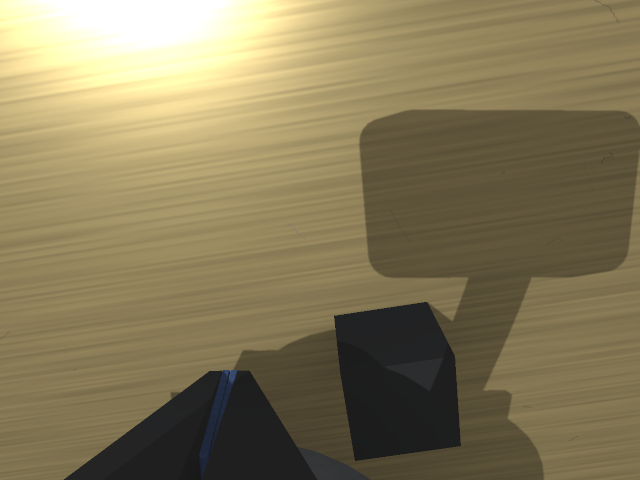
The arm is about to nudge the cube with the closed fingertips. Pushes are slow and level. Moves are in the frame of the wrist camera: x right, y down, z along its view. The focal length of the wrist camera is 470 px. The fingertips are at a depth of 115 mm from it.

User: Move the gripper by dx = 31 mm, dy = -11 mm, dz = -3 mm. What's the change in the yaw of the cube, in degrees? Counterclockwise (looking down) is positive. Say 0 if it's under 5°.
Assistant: -30

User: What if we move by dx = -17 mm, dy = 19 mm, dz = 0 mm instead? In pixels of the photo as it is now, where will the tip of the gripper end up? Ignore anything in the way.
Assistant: (160, 463)

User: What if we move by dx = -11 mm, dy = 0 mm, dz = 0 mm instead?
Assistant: (187, 385)
